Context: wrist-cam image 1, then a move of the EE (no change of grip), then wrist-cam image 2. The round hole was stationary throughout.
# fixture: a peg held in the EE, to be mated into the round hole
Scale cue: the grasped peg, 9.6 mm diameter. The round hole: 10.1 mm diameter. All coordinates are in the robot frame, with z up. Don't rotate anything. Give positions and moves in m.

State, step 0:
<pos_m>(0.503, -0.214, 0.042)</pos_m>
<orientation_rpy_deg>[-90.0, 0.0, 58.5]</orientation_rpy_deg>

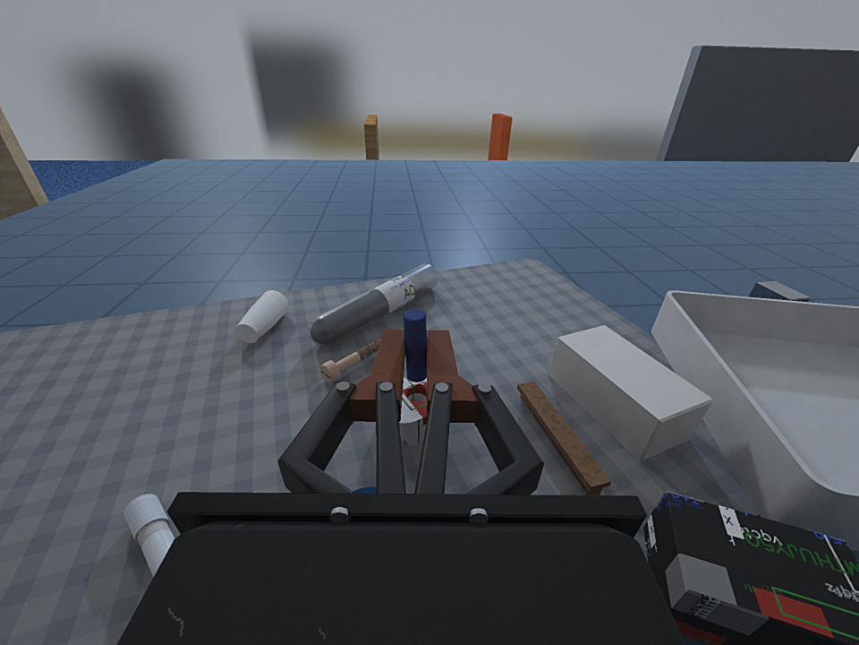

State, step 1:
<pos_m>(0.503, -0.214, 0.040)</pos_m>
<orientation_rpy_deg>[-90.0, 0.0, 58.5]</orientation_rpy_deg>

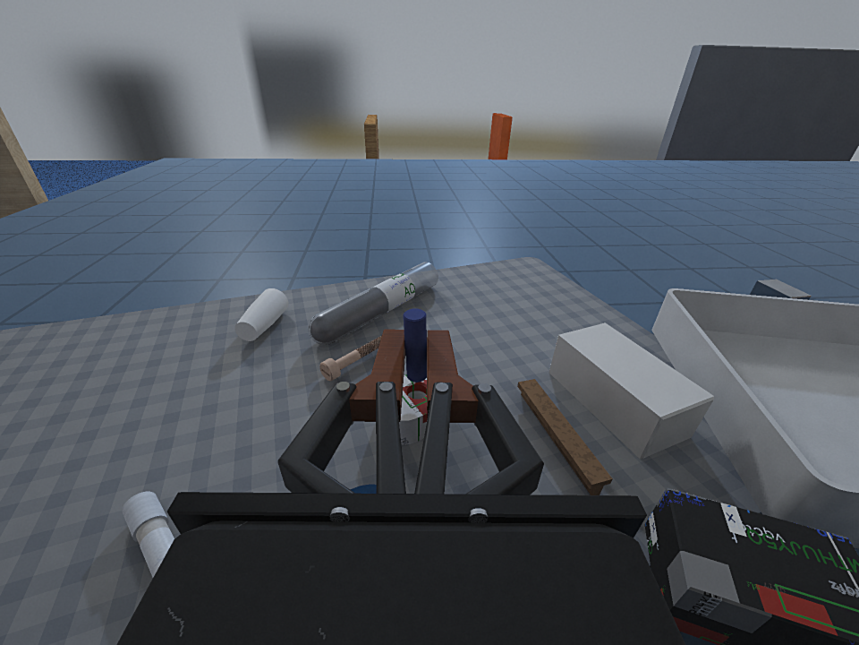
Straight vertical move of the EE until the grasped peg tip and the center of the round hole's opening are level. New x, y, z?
(0.503, -0.214, 0.031)

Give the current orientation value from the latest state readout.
[-90.0, 0.0, 58.5]

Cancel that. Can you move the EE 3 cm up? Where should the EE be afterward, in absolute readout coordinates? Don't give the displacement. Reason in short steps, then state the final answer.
Now at (0.503, -0.214, 0.040)
Move by (0.000, 0.000, 0.030)
x: 0.503 + 0.000 = 0.503
y: -0.214 + 0.000 = -0.214
z: 0.040 + 0.030 = 0.070
So: (0.503, -0.214, 0.070)
